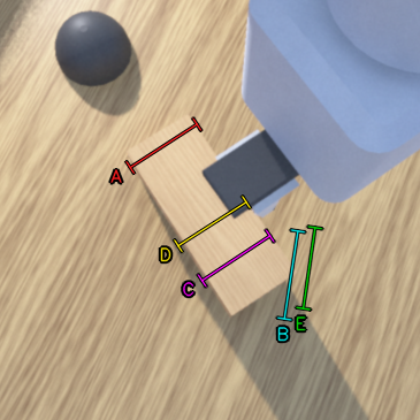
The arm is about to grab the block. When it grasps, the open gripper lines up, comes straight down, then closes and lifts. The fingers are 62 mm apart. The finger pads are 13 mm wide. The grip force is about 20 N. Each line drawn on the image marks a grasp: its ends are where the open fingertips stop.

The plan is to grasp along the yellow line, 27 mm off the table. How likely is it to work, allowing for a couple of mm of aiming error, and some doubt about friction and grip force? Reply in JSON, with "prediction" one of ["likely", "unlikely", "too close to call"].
{"prediction": "likely"}
